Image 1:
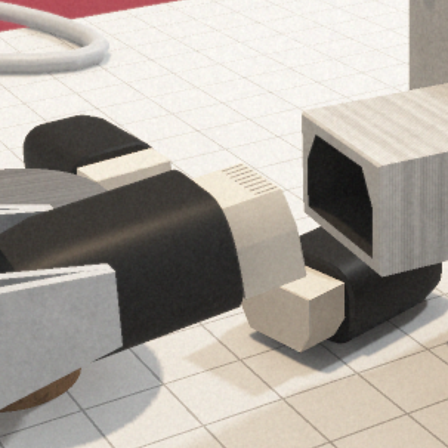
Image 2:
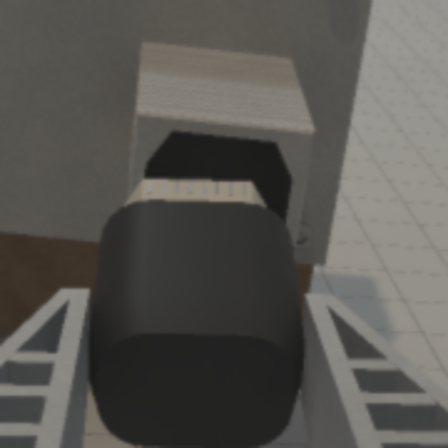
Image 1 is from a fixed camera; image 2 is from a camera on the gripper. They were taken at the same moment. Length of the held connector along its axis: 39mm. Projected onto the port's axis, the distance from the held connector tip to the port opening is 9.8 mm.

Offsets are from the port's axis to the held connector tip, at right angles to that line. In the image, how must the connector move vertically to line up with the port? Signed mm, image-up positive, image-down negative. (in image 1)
+1.2 mm
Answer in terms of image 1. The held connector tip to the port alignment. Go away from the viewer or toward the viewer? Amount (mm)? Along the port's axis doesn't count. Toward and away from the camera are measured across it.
Toward, 4.0 mm
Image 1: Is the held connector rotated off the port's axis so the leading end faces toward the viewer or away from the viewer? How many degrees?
Toward, 3 degrees
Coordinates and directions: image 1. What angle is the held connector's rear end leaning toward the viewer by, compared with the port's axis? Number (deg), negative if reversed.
-3
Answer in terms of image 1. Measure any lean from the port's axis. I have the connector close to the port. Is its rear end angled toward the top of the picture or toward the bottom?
Bottom
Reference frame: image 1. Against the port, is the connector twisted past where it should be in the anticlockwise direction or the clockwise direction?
anticlockwise
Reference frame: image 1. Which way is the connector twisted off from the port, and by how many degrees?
Counterclockwise, 5°
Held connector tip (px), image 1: (270, 214)
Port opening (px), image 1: (338, 191)
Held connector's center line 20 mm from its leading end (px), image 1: (143, 258)
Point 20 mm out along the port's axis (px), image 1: (212, 218)
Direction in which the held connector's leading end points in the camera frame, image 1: [0.89, -0.28, 0.35]
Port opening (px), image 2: (218, 180)
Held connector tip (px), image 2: (195, 222)
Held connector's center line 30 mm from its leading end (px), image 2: (195, 348)
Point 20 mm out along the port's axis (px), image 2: (223, 233)
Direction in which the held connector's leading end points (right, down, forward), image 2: [0.01, -0.55, 0.84]
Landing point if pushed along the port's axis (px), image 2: (194, 197)
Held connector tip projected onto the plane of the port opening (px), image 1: (329, 201)
